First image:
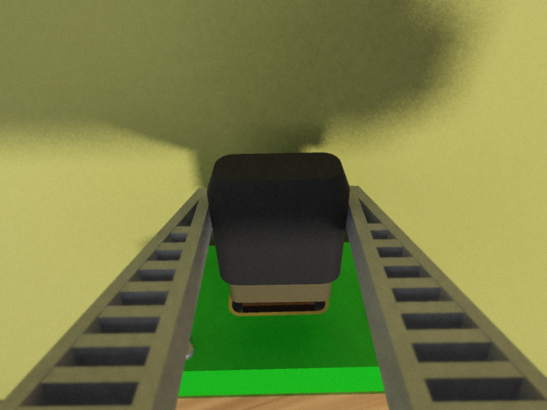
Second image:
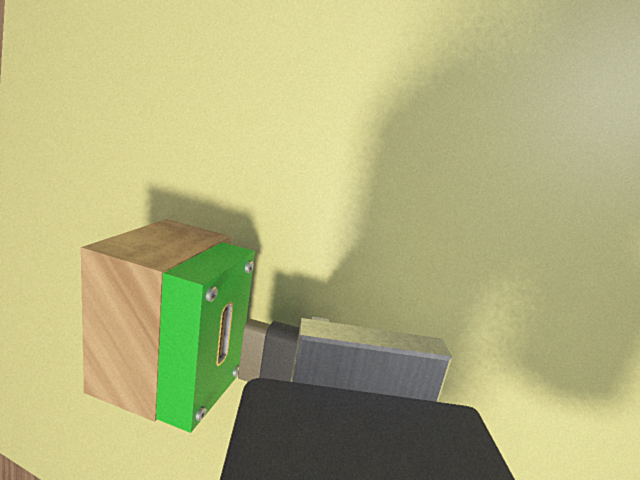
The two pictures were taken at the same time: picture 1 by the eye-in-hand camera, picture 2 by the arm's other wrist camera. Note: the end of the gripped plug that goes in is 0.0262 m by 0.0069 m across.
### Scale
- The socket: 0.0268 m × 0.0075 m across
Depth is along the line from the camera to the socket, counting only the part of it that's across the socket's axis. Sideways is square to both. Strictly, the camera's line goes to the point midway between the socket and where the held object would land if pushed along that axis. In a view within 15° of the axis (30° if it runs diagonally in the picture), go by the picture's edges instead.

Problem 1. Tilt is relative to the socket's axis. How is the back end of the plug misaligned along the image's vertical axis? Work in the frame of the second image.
Tilted up

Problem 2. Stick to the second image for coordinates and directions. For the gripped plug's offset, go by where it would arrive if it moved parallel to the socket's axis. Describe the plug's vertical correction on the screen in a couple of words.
Move it up

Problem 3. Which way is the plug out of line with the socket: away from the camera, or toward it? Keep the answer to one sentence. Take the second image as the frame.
It is out of line toward the camera.

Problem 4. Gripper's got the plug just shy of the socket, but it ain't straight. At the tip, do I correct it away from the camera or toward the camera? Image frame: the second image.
Away

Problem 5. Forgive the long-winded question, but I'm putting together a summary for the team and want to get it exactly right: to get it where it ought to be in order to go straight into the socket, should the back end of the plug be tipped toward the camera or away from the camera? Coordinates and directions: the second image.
Toward

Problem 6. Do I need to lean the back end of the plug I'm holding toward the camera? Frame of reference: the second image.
Yes.
